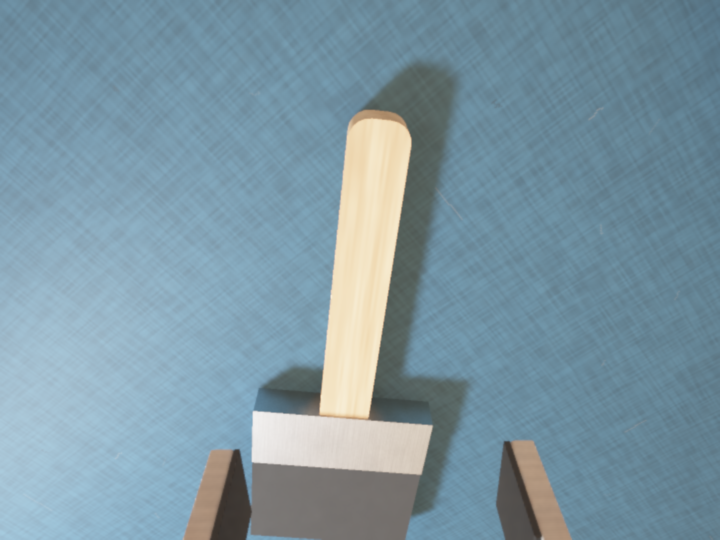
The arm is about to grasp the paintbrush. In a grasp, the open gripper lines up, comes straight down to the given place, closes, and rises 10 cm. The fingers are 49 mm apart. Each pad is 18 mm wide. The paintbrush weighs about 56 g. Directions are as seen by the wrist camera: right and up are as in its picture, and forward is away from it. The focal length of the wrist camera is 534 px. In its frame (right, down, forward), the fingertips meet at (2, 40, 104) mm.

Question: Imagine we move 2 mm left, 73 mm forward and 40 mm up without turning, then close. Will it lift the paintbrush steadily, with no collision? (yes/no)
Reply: yes

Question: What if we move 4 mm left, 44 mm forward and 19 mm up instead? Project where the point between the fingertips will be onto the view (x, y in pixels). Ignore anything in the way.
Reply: (355, 345)

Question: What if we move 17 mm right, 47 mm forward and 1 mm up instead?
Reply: (427, 408)
